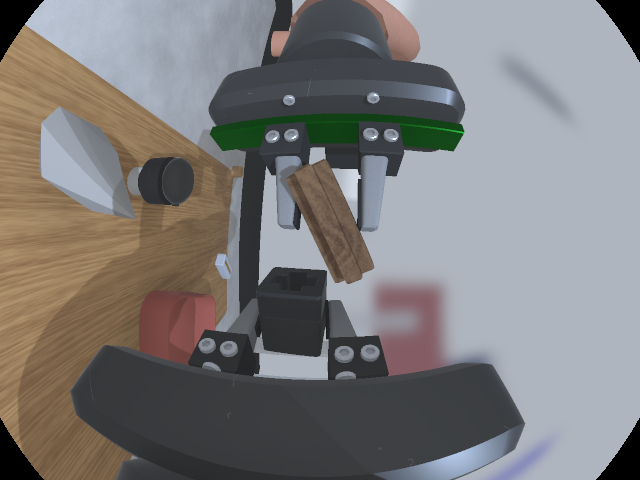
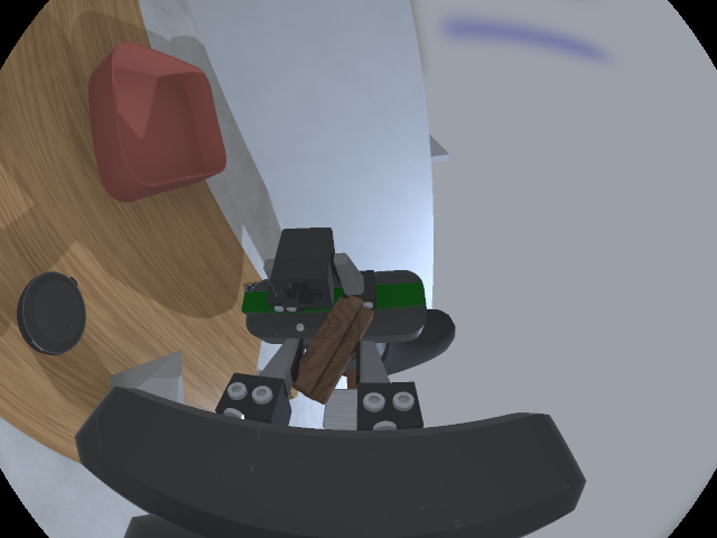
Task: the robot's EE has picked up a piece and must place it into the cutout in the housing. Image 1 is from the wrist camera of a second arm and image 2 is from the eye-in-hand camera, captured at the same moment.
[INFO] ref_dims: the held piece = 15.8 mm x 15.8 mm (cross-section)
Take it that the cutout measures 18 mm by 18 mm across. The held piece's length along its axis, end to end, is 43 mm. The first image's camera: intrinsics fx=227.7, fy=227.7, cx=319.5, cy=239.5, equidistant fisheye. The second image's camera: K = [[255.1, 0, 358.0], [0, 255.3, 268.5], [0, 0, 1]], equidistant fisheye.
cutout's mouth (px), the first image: [294, 279]
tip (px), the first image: [355, 274]
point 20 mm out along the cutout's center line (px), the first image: [293, 231]
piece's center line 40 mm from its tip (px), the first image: [310, 176]
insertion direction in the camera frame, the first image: [-0.02, 0.97, 0.26]
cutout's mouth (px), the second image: [302, 294]
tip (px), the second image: [357, 306]
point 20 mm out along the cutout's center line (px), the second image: [297, 336]
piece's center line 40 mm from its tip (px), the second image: [309, 387]
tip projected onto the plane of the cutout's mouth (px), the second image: [357, 296]
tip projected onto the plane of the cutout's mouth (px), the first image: [354, 285]

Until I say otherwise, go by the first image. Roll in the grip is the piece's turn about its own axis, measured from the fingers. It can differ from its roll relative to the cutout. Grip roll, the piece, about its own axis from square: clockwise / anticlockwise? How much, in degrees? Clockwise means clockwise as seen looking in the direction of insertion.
0°

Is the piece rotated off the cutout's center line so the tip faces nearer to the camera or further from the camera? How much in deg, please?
nearer, 5°

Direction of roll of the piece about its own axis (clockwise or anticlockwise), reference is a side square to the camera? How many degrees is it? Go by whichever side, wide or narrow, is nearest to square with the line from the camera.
clockwise, 8°

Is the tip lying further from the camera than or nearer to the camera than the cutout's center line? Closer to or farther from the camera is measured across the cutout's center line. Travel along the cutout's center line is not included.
nearer

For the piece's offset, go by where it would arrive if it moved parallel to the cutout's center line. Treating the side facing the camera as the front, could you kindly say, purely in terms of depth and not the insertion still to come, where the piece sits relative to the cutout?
In front of it

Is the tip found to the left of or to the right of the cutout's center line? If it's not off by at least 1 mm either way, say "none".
right

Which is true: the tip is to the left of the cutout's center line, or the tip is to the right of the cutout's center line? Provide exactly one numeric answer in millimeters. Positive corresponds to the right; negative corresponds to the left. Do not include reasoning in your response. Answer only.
+23.8
